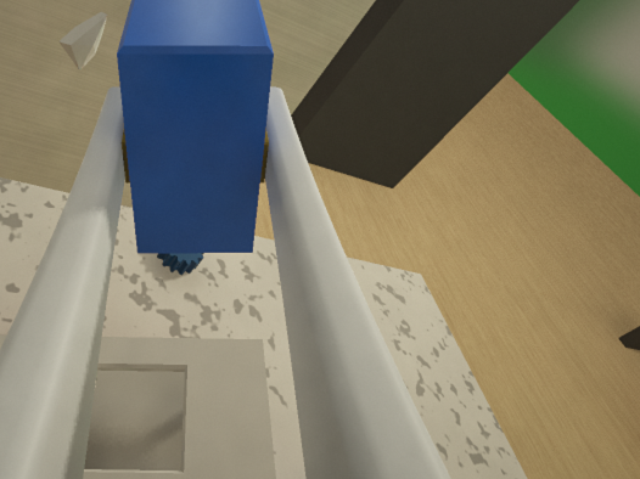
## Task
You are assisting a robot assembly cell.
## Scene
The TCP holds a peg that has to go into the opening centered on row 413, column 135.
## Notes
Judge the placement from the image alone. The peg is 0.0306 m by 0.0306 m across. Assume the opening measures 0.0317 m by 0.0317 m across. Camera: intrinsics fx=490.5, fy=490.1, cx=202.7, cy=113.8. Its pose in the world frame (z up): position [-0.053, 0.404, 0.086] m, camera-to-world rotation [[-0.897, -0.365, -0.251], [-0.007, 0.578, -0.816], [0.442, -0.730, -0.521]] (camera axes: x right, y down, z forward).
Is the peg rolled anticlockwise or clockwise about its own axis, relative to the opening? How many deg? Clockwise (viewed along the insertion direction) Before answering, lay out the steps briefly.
Across its leading end, its midline runs from x=146, y=213 to x=243, y=213
Matched to the opening, that would run from x=146, y=212 to x=243, y=214
So it's rolled about 1° anticlockwise
Answer: Anticlockwise, 1°
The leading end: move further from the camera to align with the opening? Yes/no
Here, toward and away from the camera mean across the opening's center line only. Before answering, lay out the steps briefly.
Leading end at x=195, y=213, opening at x=135, y=413
Gap along the axis ≈ 72.0 mm
Pushed straight in, it lands at x=193, y=346
Its miss has a component of 60.6 px further from the camera
Scale that way ≈ 2.84 px/mm
Offset = 60.6 / 2.84 = 21.3 mm
Answer: No
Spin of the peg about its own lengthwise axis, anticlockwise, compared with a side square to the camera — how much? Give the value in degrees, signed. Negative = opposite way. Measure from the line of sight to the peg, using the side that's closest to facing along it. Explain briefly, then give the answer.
Across its leading end, its midline runs from x=146, y=213 to x=243, y=213
Square to the camera, that would run from x=146, y=213 to x=243, y=213
So it's rolled about 0°
Answer: 0
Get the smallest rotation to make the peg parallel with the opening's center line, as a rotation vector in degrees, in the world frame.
[0, 0, 0]
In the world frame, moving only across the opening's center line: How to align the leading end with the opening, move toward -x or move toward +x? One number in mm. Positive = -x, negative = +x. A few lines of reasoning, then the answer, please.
Move to the right ≈ -21.6 mm, along [-0.90, -0.12, 0.42]
Move further from the camera ≈ -21.3 mm, along [0.11, -0.99, -0.05]
x: -21.6 × -0.9 + -21.3 × 0.11 = 17.1 mm
Answer: -17.1
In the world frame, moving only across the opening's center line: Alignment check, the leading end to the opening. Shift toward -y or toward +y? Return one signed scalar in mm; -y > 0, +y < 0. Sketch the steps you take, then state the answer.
Move to the right ≈ -21.6 mm, along [-0.90, -0.12, 0.42]
Move further from the camera ≈ -21.3 mm, along [0.11, -0.99, -0.05]
y: -21.6 × -0.12 + -21.3 × -0.99 = 23.7 mm
Answer: -23.7
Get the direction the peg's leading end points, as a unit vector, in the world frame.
[-0.43, 0.00, -0.90]
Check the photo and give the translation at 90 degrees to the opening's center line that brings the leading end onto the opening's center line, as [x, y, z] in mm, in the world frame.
[17.1, 23.7, -8.0]
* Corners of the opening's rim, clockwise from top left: x=97, y=366, x=184, y=367, x=180, y=469, x=78, y=467
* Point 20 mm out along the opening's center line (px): x=131, y=384
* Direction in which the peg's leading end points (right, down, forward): [-0.01, 0.81, 0.58]
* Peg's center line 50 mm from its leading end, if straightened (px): x=197, y=63
